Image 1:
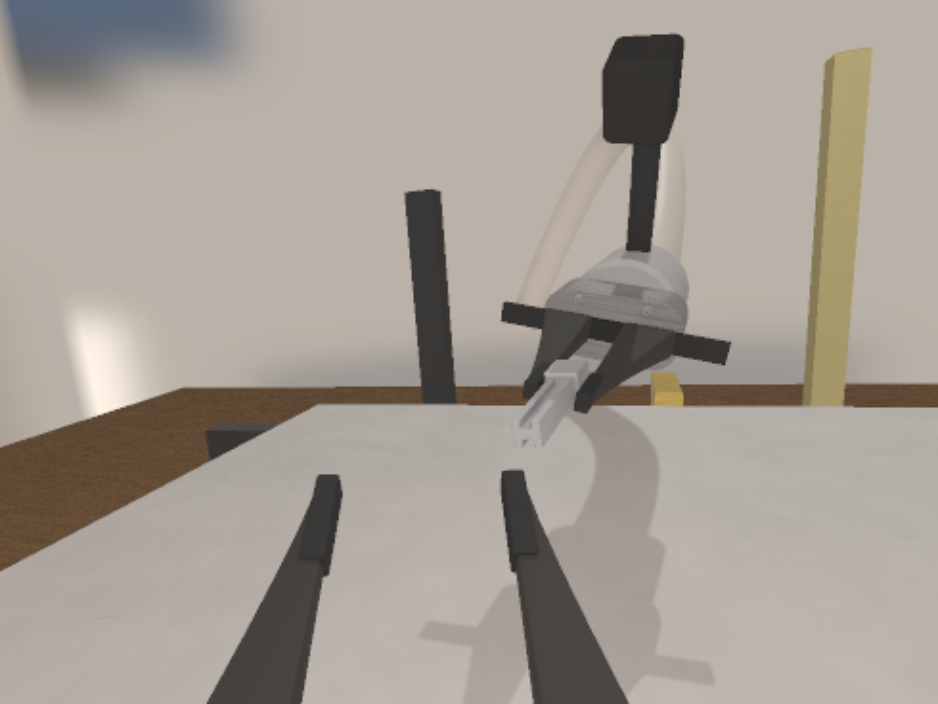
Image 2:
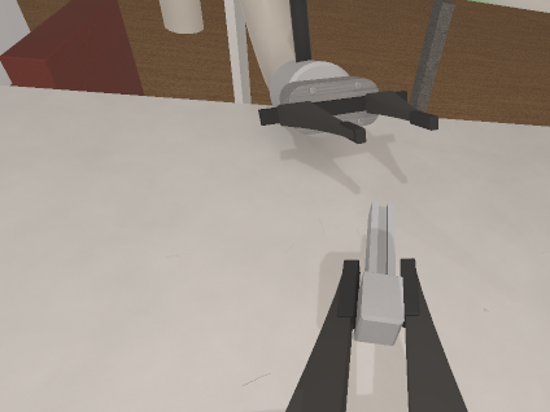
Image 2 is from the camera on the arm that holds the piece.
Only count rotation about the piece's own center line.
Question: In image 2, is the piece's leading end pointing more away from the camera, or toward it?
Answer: away

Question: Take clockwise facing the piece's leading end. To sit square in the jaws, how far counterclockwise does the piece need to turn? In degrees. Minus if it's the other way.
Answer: -15

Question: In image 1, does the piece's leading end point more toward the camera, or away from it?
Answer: toward

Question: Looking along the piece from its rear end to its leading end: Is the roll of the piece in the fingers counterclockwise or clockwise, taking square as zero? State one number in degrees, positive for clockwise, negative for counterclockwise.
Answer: 15

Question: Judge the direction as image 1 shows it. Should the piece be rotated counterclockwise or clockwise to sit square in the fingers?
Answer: clockwise

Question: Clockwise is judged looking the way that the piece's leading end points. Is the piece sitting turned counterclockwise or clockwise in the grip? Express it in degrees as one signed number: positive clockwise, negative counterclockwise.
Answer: 15
